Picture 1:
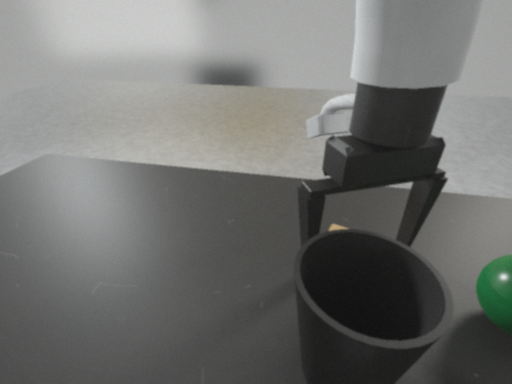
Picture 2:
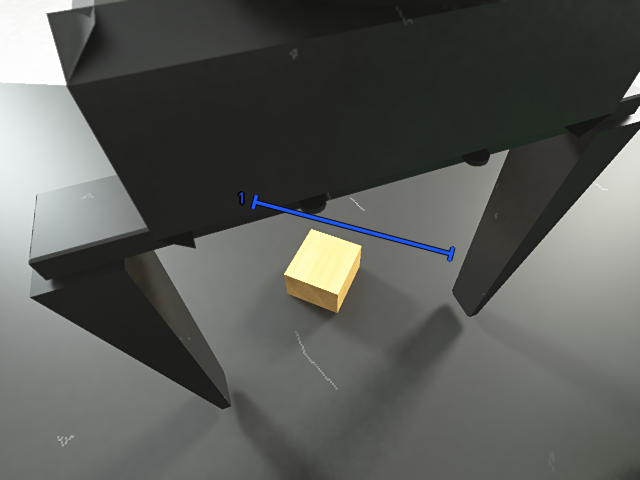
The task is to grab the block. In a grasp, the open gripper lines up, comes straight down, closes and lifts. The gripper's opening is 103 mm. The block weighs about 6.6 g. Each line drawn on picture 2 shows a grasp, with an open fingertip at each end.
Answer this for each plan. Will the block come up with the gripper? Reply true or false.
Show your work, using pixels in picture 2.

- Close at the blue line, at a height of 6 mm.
Open fingertips: (254, 201) and (451, 253)
Way in: clear.
Between the pads: nothing. They close 8 mm to the side of it.
Answer: false
